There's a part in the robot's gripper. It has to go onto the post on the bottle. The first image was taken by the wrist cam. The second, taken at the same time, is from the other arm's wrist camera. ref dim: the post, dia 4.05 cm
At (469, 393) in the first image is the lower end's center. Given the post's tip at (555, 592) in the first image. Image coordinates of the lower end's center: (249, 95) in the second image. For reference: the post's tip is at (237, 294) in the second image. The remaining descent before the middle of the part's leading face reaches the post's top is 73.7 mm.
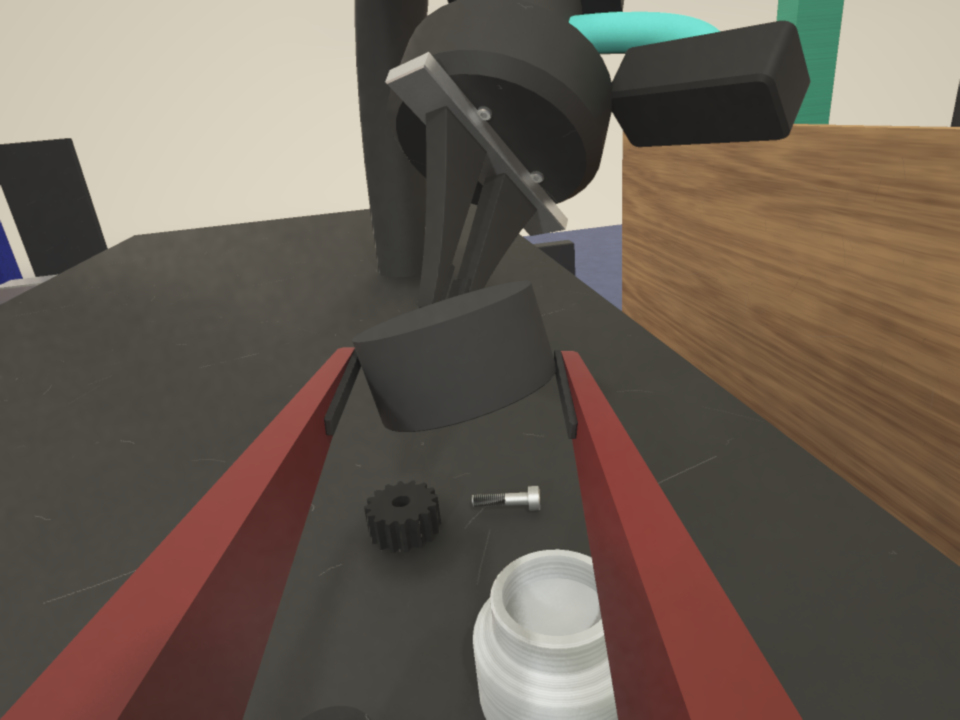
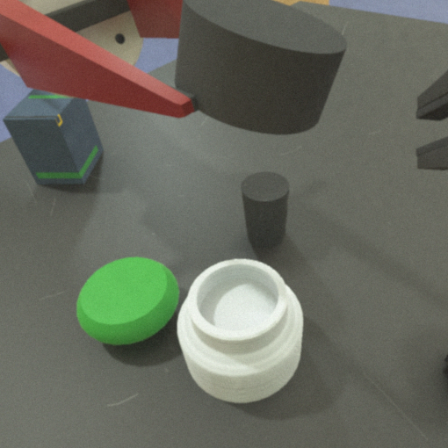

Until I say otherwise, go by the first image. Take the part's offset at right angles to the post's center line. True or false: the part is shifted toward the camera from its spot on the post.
True

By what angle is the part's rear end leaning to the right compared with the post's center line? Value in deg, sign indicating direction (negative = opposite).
-13

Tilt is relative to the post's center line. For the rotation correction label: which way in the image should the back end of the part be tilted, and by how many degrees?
Right, 13°

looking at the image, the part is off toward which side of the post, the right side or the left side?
the left side

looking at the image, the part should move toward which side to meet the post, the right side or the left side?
the right side

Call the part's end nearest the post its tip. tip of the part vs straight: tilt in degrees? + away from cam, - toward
-10°

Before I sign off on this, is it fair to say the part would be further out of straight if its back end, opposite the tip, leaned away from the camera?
Yes
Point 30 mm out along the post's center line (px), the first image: (551, 512)
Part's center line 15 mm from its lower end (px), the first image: (450, 336)
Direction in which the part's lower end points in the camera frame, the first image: [0.30, 0.93, 0.21]
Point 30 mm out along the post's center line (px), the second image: (231, 242)
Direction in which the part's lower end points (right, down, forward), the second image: [-0.25, 0.71, 0.66]
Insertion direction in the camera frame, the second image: [0.03, 0.71, 0.71]
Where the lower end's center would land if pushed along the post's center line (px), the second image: (257, 258)
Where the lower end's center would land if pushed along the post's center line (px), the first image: (492, 617)

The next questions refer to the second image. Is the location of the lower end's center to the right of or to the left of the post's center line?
Right

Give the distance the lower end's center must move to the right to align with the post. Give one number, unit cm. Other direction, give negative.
-0.97
